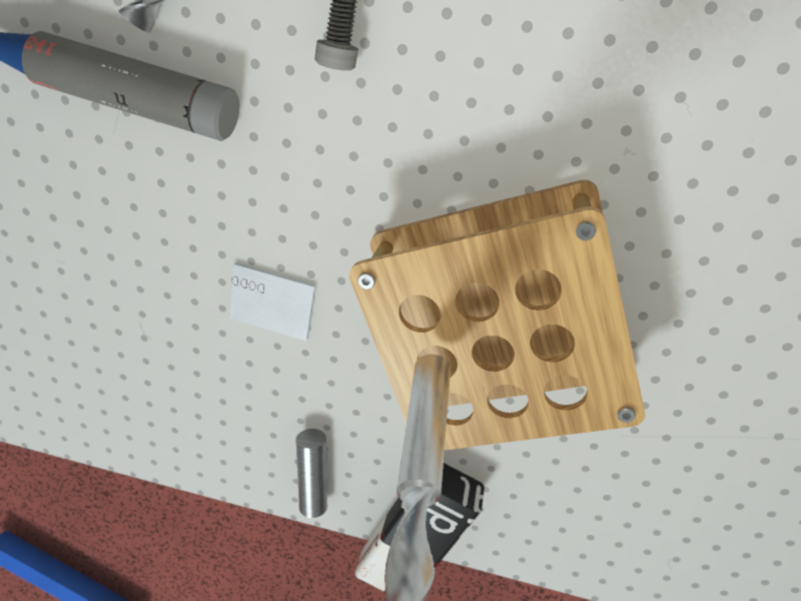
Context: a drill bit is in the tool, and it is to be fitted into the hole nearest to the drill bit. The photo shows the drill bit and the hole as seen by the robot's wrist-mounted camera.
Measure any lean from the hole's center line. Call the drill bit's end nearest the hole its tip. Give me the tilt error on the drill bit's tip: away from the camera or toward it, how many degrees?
Toward the camera, 9°
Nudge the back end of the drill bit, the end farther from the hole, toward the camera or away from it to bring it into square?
Toward the camera
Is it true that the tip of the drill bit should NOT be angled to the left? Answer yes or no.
yes
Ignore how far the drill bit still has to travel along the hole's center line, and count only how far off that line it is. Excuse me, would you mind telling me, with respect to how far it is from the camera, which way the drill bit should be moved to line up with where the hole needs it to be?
Farther from the camera
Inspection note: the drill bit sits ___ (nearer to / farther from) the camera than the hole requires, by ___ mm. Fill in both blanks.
Nearer to, 6 mm
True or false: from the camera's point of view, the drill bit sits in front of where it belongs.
True
